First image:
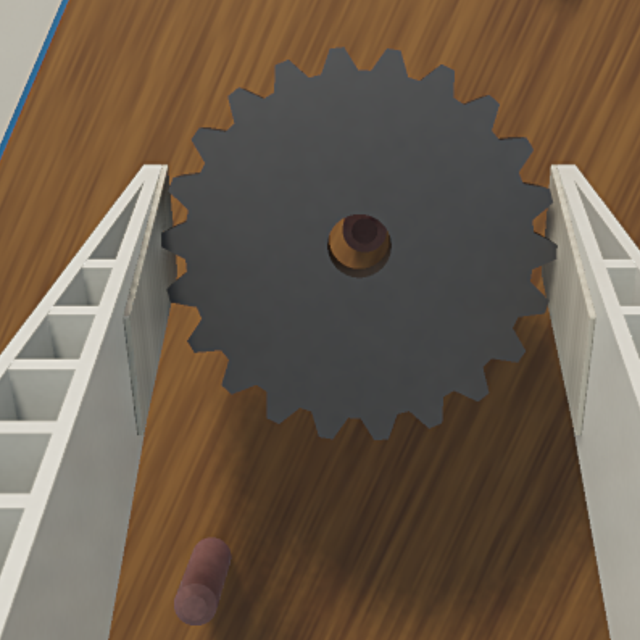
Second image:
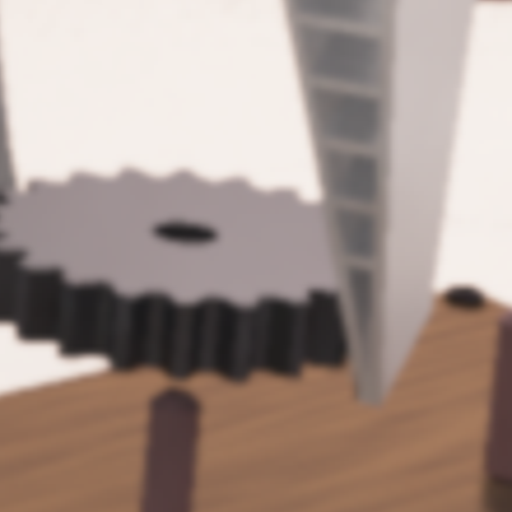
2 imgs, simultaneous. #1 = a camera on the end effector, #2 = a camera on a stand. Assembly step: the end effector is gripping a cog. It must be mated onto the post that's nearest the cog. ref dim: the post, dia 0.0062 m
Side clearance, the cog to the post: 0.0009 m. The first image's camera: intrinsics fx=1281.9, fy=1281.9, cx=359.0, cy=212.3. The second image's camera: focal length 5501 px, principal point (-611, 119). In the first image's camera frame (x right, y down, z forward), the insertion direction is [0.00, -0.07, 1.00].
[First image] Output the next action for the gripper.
Move the cog 1 mm right. Then slide it straight on.
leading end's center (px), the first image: (359, 238)
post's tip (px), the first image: (364, 231)
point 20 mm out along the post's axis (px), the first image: (365, 245)
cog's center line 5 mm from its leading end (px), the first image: (359, 242)
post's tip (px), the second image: (176, 392)
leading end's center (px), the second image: (178, 308)
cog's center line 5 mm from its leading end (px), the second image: (182, 269)
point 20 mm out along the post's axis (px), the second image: (191, 234)
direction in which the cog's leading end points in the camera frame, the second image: [-0.04, 0.95, 0.31]
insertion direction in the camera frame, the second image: [-0.04, 0.95, 0.31]
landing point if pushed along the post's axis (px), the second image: (170, 391)
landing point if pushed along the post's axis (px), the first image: (359, 231)
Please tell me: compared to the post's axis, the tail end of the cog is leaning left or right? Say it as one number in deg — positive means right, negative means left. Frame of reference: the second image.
0
